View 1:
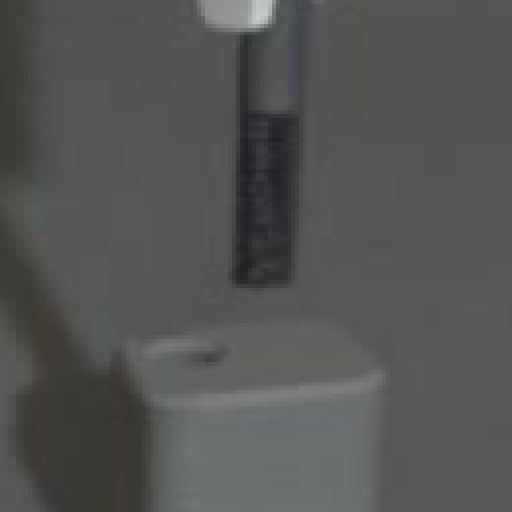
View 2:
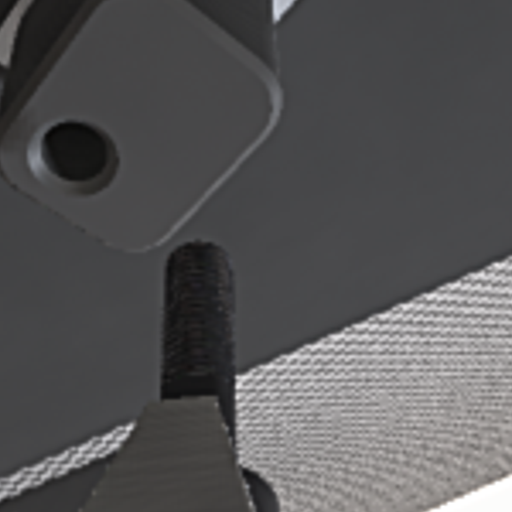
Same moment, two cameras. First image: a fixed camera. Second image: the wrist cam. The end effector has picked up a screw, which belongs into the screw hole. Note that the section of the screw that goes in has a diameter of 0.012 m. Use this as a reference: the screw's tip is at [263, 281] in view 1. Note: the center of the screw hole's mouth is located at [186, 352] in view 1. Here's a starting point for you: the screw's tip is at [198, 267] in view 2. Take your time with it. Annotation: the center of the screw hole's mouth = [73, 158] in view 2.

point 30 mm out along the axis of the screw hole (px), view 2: [58, 265]
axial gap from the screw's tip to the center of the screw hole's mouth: 20.5 mm
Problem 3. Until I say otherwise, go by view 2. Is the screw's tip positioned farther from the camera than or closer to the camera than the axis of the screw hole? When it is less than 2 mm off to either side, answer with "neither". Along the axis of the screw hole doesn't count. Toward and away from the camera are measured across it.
farther
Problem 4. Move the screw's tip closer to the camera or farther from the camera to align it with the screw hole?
closer
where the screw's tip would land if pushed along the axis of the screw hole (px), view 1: [258, 389]
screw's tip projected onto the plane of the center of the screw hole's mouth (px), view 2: [198, 196]
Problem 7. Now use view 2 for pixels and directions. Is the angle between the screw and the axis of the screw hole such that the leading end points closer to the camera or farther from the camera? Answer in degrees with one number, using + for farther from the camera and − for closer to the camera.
0
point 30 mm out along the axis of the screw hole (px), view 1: [190, 196]
